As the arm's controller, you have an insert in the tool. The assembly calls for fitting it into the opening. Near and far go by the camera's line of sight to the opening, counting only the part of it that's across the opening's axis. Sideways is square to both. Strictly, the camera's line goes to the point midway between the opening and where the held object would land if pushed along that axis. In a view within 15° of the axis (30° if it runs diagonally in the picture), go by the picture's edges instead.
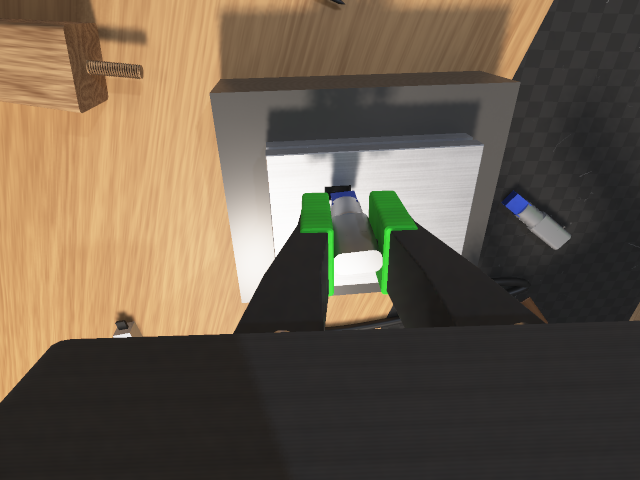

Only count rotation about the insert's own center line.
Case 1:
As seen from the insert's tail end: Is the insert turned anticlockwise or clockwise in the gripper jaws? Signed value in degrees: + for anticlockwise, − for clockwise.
5
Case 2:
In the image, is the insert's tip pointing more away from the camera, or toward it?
away
